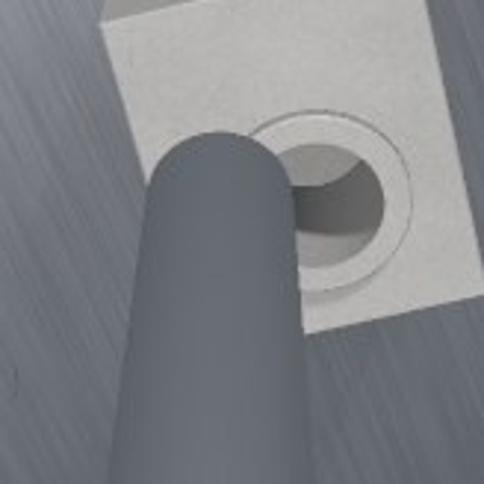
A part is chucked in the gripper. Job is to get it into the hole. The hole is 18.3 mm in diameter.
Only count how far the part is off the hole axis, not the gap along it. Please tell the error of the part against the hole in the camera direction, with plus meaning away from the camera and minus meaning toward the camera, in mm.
-7.0 mm
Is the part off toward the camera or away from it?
toward
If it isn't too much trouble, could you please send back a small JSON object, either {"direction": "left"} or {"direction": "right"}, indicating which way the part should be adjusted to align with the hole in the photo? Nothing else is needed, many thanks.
{"direction": "right"}
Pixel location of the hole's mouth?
(315, 206)
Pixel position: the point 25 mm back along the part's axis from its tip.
(216, 302)
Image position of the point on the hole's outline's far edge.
(317, 267)
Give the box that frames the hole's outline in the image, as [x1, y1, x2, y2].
[247, 143, 384, 267]
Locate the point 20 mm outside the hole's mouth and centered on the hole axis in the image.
(324, 281)
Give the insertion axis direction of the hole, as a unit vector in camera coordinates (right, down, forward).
[-0.03, -0.34, 0.94]
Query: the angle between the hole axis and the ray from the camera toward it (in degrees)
26
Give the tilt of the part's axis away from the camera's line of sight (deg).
26
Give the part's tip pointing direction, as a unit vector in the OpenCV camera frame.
[-0.03, -0.34, 0.94]
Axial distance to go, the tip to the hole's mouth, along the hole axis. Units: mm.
10.6 mm
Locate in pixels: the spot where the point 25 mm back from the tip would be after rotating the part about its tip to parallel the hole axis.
(216, 302)
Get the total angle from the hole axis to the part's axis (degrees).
0
